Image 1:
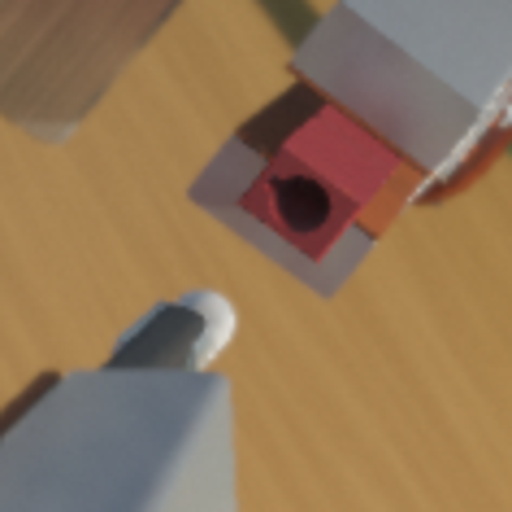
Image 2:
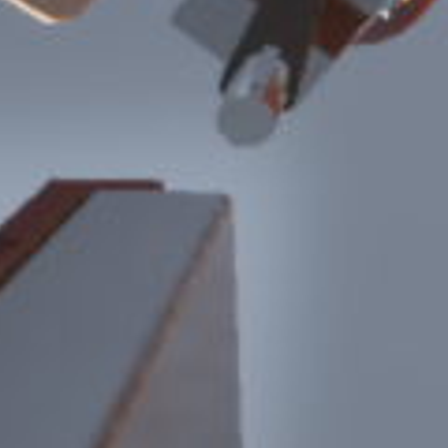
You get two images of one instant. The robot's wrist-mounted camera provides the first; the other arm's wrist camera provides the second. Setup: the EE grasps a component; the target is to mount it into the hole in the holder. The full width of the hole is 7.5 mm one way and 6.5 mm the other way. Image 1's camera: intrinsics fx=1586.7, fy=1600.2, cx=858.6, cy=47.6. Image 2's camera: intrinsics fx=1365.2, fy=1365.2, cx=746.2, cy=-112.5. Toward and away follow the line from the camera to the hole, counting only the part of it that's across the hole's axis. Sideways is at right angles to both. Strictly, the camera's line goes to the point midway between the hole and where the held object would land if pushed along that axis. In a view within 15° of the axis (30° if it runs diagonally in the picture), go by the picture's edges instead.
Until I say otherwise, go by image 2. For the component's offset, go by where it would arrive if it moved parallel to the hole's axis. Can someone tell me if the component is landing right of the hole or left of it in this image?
It's landing right of it.

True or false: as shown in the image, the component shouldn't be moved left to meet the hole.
False

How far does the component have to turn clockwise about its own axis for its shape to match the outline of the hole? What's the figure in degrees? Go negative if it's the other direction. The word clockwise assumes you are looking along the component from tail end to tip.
18

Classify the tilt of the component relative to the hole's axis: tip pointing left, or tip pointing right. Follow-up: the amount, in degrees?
7° right
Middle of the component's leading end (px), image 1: (200, 321)
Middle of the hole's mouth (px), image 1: (300, 204)
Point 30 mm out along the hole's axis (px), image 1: (201, 307)
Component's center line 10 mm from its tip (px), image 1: (170, 352)
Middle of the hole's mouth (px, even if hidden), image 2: (113, 238)
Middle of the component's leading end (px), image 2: (245, 122)
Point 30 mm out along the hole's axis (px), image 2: (229, 108)
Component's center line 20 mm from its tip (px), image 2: (270, 59)
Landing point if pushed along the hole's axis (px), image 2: (141, 246)
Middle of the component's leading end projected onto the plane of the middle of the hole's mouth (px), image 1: (293, 223)

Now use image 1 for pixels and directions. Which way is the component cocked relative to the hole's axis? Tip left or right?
Left

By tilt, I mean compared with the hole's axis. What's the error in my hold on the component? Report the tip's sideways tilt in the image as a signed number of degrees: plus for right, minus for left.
-6°

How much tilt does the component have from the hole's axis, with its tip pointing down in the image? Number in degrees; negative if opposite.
7
